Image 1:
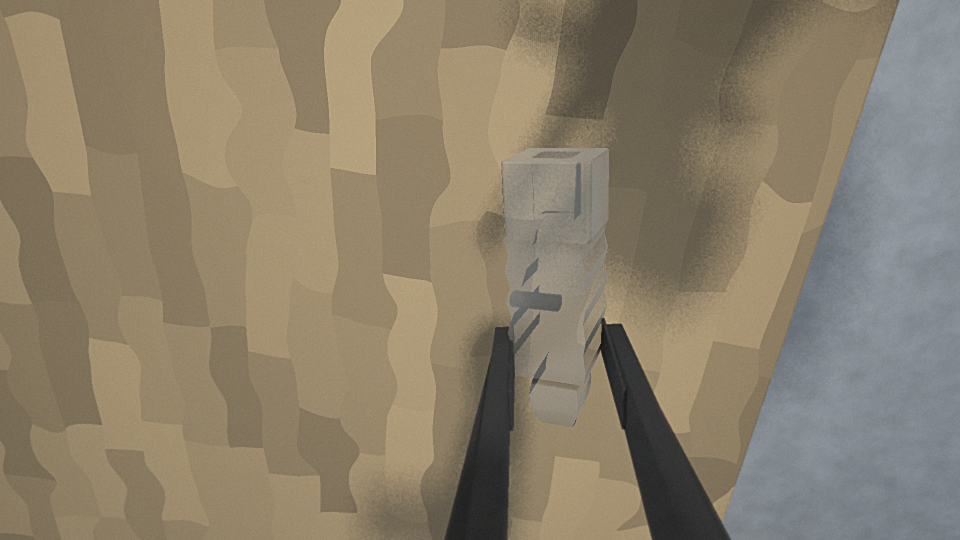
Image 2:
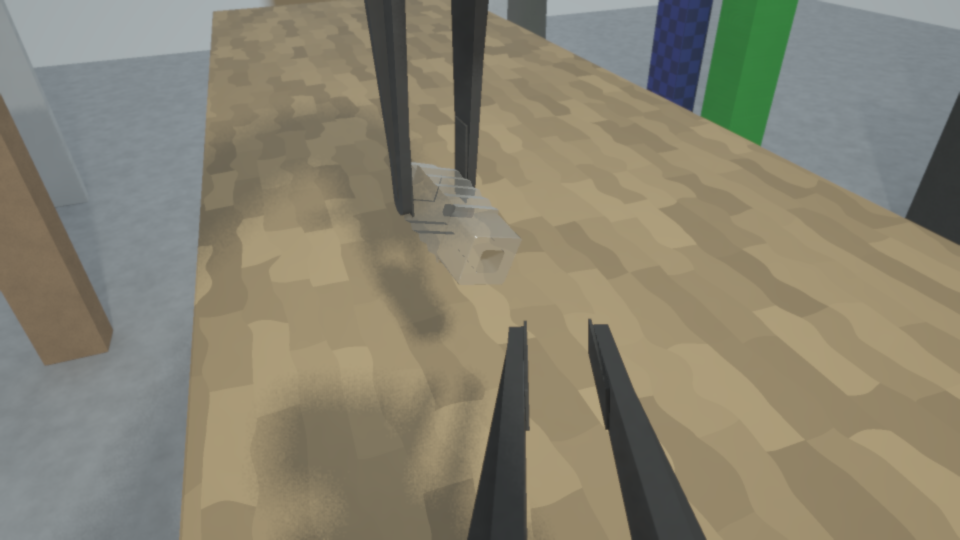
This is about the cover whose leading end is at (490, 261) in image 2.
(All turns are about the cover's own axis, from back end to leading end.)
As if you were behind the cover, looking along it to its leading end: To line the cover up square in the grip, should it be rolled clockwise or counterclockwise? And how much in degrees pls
clockwise, 20 degrees
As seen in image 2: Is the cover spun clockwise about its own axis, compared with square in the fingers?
yes
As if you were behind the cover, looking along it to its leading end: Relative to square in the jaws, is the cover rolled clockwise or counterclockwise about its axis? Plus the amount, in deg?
counterclockwise, 20 degrees
